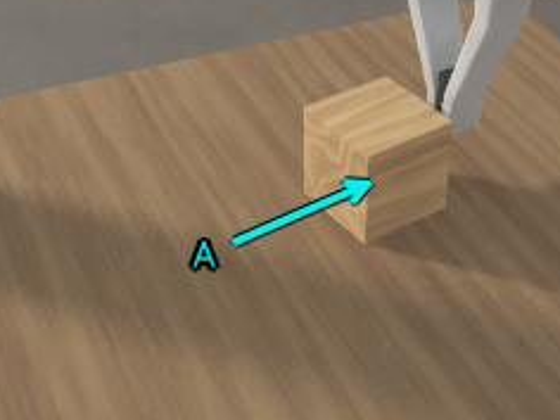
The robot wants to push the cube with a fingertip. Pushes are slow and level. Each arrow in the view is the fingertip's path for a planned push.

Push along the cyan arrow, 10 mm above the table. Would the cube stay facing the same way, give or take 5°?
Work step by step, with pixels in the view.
The push goes from (235, 241) to (367, 184).
In the view, it goes mostly right.
The center of mass is at (375, 158). Projected to the push's height, it's at (374, 181).
The push's line passes through the center of mass.
Pushing right, through the center of mass, slides it with almost no turn.
Answer: Yes
